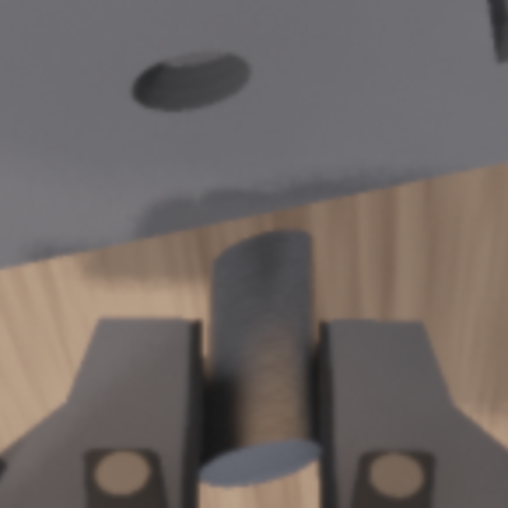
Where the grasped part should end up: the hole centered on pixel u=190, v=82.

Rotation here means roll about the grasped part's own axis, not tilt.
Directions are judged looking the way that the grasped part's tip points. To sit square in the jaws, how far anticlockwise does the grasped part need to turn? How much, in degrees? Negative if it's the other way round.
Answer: -27
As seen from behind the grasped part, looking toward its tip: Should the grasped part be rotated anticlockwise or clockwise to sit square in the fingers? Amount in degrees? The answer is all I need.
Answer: Clockwise, 27°
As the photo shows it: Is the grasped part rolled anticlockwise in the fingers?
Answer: Yes
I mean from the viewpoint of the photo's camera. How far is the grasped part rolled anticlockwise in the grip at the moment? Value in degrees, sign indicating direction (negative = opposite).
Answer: 27
